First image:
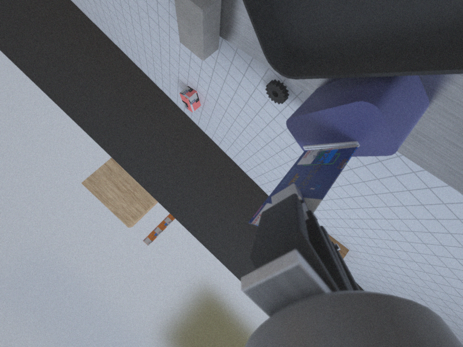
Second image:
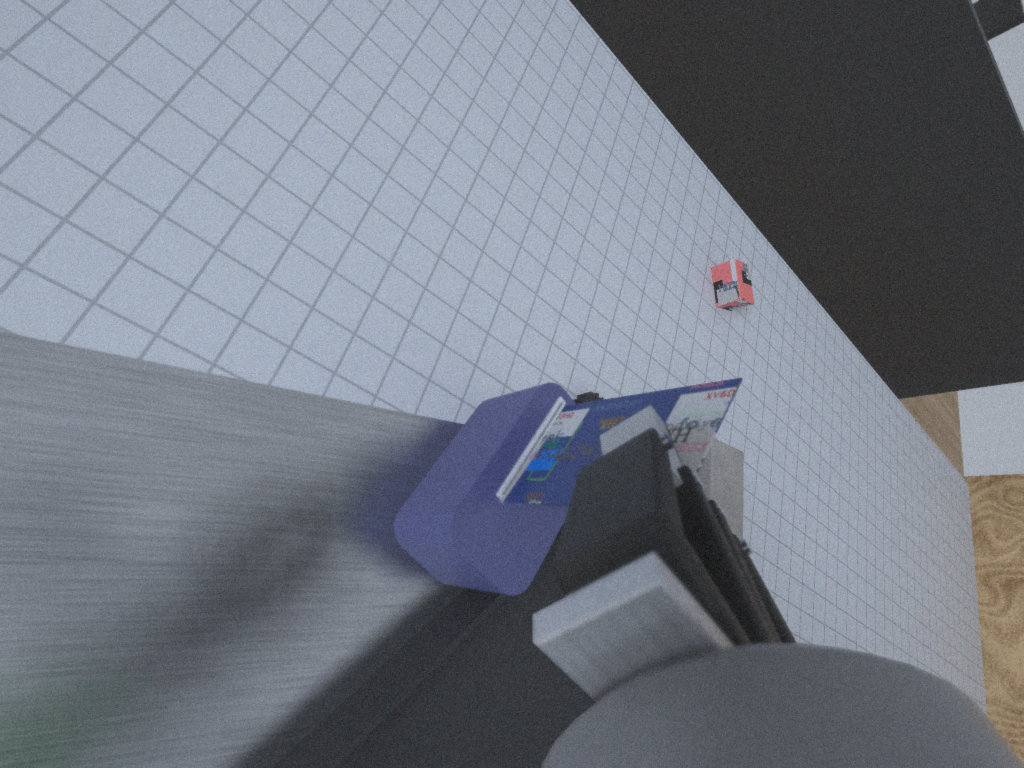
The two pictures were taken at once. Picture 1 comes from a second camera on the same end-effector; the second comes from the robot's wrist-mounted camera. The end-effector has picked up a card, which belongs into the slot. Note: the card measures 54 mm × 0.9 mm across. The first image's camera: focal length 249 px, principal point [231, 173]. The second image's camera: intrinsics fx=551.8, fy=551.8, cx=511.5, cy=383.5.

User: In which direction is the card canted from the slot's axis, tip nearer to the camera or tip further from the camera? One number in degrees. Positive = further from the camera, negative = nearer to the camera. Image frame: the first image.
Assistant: 3
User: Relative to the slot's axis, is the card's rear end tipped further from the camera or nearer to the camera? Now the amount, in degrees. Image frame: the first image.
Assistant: 3° nearer
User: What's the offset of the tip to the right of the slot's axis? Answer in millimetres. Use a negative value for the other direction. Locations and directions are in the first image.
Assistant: 1.7
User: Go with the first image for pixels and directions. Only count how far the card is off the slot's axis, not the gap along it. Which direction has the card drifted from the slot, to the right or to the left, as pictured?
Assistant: It has drifted to the right.
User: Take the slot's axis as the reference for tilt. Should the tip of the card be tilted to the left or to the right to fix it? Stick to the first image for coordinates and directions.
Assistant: The tip should be tilted to the right.
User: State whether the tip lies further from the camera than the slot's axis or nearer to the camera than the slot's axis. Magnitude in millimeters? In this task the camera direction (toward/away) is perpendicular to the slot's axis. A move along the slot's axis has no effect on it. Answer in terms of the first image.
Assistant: 3.0 mm nearer
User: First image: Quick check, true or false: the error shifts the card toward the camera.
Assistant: True
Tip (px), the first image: [328, 148]
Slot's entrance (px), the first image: [327, 146]
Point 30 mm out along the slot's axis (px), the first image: [306, 171]
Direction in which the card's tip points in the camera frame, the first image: [0.63, -0.70, 0.35]
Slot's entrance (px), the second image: [534, 445]
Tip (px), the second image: [534, 451]
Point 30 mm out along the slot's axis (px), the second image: [585, 437]
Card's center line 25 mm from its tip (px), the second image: [574, 448]
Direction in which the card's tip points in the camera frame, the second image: [-0.58, 0.14, 0.80]
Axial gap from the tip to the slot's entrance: 2.2 mm
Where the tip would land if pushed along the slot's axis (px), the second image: [531, 451]
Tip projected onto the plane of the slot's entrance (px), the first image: [330, 146]
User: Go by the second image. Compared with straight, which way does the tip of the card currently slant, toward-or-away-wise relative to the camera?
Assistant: Away from the camera
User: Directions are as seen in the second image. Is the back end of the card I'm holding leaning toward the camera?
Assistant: Yes.
